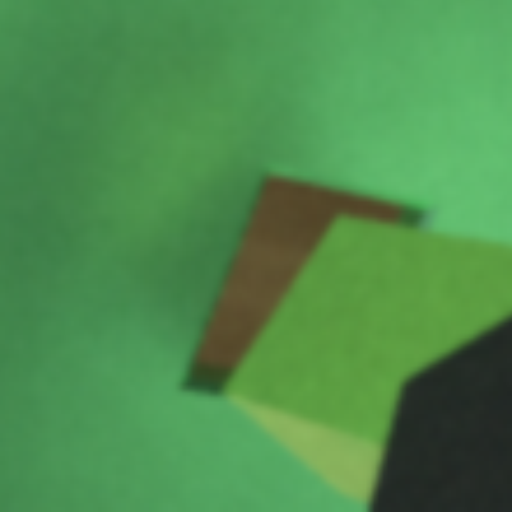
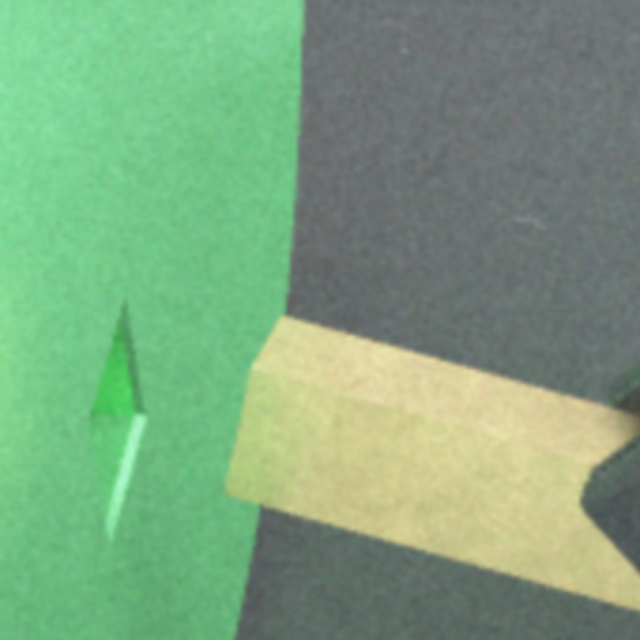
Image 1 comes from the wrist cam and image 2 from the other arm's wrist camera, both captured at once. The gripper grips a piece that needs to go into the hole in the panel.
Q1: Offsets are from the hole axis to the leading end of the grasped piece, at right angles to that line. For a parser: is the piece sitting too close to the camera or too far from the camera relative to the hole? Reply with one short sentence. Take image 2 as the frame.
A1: It is too far from the camera.
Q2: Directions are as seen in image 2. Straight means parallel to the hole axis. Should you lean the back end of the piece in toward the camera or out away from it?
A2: toward
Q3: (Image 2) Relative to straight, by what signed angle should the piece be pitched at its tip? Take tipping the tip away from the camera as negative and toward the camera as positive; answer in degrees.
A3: -4°
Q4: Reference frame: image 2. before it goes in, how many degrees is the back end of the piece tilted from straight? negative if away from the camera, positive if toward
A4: -4°
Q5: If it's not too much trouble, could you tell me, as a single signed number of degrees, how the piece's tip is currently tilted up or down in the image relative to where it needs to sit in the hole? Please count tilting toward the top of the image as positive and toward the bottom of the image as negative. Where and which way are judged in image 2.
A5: +11°
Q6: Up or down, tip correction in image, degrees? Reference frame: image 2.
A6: Down 11°
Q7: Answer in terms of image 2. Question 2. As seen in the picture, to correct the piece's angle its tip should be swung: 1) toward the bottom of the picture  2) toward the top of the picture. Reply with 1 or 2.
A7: 1
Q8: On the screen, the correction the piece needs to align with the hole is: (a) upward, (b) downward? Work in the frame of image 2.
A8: (b) downward
